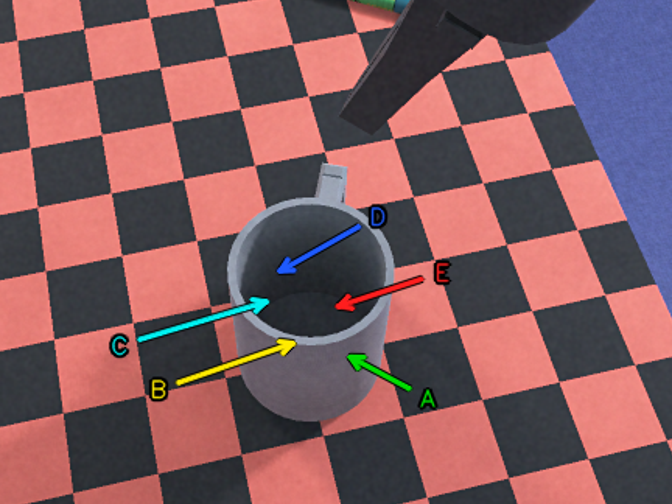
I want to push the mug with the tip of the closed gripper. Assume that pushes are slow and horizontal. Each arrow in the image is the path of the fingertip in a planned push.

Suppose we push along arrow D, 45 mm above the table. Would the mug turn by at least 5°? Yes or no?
Yes
